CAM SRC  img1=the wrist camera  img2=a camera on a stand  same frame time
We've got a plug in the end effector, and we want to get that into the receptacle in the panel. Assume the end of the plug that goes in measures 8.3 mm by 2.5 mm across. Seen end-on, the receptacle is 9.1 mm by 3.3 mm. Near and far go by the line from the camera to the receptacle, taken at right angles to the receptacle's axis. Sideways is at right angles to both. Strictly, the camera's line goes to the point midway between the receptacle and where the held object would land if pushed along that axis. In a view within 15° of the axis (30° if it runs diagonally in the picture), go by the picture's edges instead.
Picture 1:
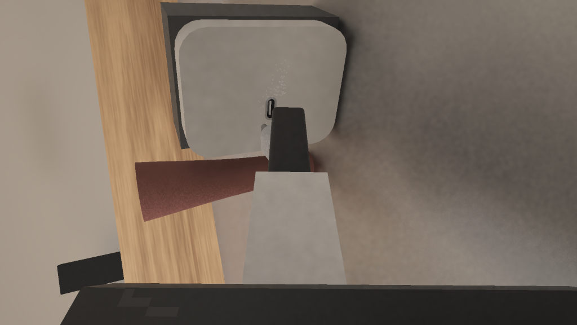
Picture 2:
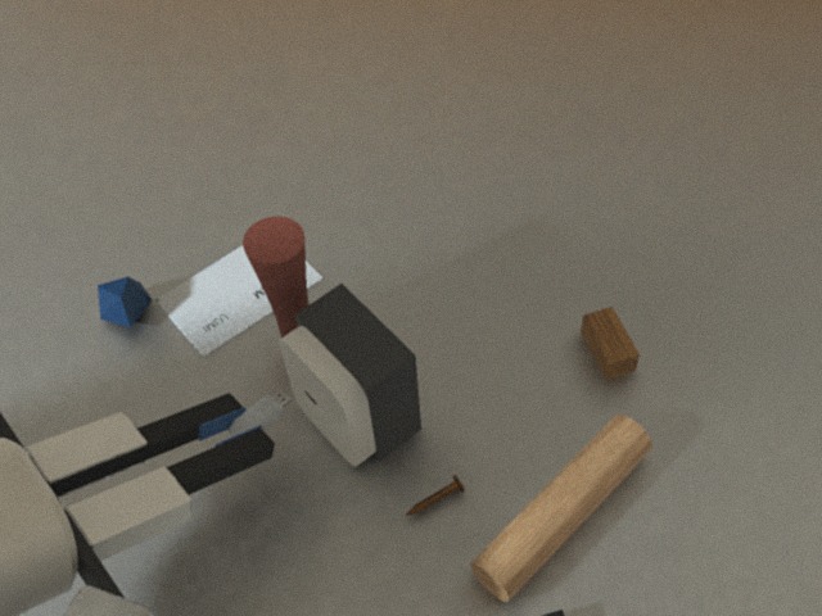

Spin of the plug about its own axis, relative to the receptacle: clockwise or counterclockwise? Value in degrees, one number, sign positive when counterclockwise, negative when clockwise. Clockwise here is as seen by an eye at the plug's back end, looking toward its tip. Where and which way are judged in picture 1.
4
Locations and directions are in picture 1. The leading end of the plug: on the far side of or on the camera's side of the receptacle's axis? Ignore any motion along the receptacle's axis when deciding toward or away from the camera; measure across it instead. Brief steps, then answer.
Picture 1: tip at [263, 132], receptacle at [270, 108]
Picture 2: tip at [287, 394], receptacle at [310, 397]
Let g be the gap along the axis, d the offset away from picture 1's camera, and s the offset to the right in picture 1
s ≈ -8.7 mm
In picture 1 it looks 5.7 mm out along the axis: 0.52 g + 0.85 d + 0.05 s = 5.7
In picture 2 it looks 8.8 mm out along the axis: 0.98 g + 0.19 d + 0.09 s = 8.8
Solving: g = 9.5 mm, d = 1.4 mm
So: Far side
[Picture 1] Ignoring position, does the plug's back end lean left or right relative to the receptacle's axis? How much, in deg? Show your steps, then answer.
Tip at [263, 132]
10 mm back along its center line: [272, 142]
If it were straight, that would be at [271, 144]
The difference has a component of 1.1 px right
At about 2.49 px/mm, that's 1.1 / 2.49 = 0.4 mm
Its back end leans asin(0.4 / 10) = 2° that way, so its tip points left
So: 2 degrees right
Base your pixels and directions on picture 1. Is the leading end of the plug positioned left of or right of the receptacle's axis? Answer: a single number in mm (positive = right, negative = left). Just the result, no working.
-8.7
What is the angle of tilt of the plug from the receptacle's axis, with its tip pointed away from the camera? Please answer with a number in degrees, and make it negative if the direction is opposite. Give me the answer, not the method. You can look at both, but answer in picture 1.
2
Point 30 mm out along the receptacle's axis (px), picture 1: [297, 141]
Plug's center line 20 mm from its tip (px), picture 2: [256, 419]
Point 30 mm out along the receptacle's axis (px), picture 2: [263, 432]
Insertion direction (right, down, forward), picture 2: [0.77, -0.54, 0.34]
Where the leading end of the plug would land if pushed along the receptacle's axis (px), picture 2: [302, 384]
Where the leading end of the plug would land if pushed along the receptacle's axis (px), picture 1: [256, 122]
